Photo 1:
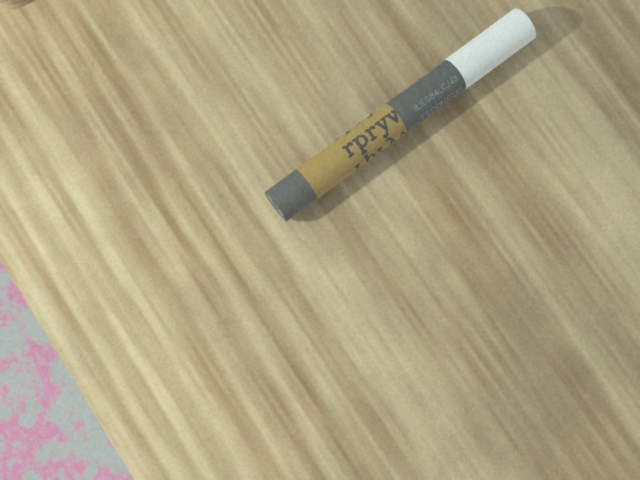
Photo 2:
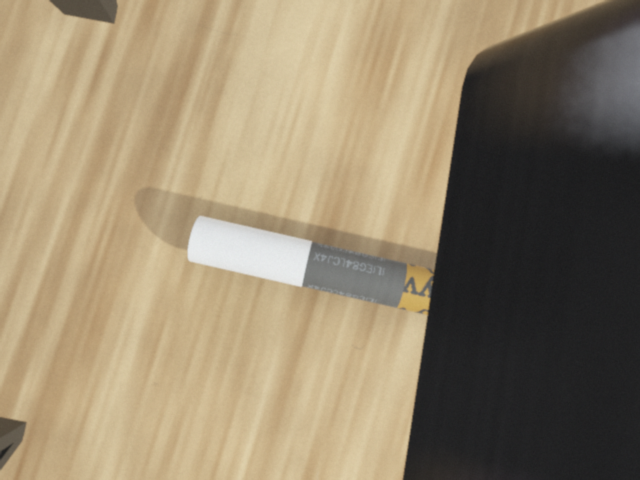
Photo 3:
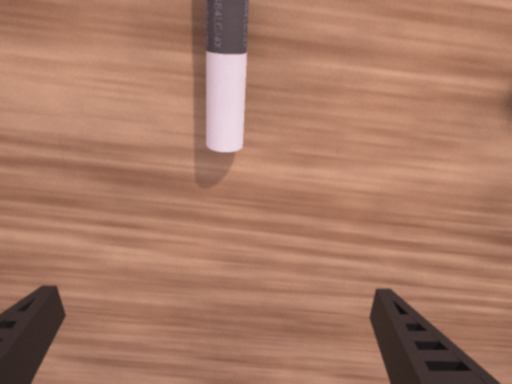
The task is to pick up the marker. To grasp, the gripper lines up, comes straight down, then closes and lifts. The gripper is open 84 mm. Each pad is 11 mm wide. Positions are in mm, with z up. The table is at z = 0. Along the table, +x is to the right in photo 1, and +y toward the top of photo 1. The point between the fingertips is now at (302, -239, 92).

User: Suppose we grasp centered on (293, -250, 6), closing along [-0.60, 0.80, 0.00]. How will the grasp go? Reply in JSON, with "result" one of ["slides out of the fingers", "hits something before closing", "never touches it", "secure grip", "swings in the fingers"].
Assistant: {"result": "secure grip"}
